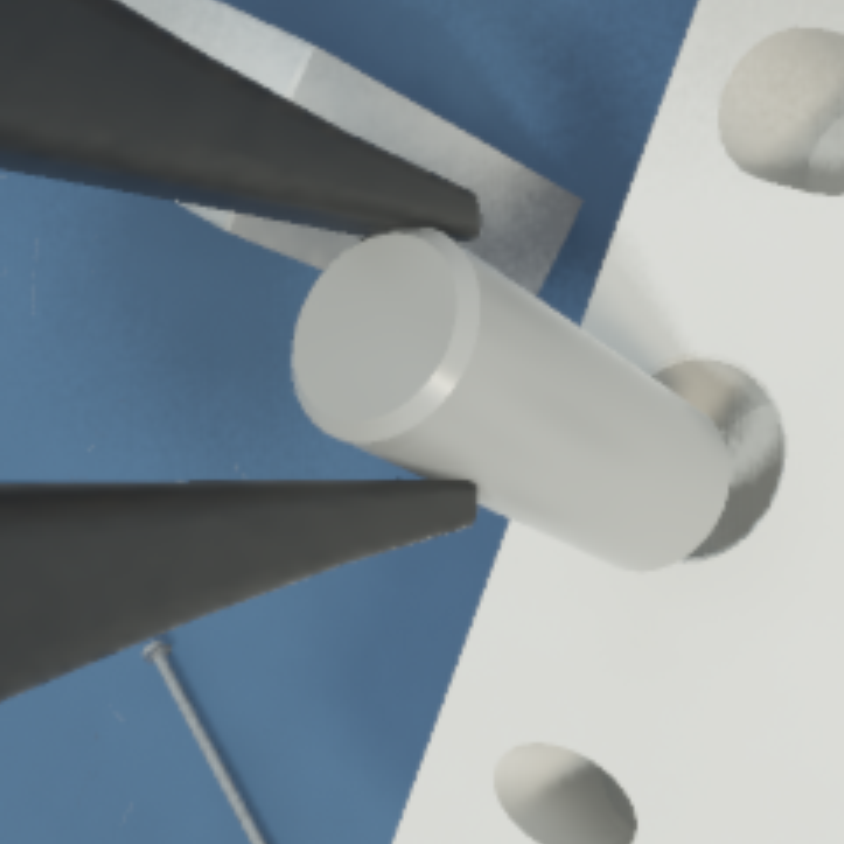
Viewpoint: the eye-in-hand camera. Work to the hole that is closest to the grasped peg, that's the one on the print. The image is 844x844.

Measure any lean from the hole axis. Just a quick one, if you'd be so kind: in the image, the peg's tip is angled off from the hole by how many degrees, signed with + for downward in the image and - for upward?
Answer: +7°
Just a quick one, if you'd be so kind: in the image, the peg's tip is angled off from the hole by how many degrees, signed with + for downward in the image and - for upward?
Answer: +7°
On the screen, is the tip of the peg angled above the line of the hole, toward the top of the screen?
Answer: No
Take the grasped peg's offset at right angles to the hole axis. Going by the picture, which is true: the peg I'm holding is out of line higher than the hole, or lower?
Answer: lower
